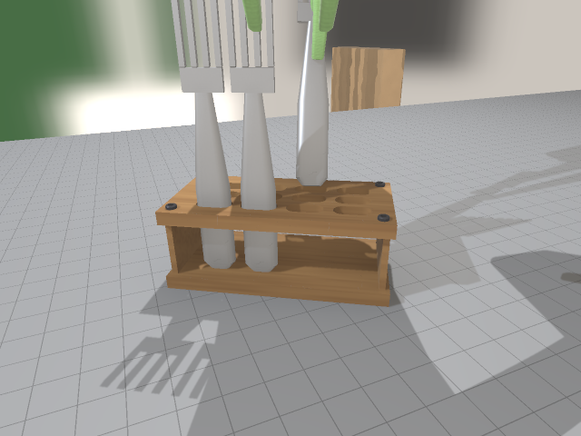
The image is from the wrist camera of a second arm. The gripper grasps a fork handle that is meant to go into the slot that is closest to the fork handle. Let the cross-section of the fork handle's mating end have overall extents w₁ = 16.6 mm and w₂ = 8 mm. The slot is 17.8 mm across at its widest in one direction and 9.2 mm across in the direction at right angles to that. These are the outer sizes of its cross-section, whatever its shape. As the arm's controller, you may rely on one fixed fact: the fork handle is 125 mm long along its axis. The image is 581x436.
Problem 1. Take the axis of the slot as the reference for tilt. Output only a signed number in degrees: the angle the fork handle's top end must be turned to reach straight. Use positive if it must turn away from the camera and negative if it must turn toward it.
-26

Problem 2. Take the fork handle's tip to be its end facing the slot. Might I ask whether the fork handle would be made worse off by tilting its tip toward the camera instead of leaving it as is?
Yes

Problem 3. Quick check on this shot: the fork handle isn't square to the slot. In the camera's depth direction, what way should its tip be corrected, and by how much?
Away from the camera, 26°
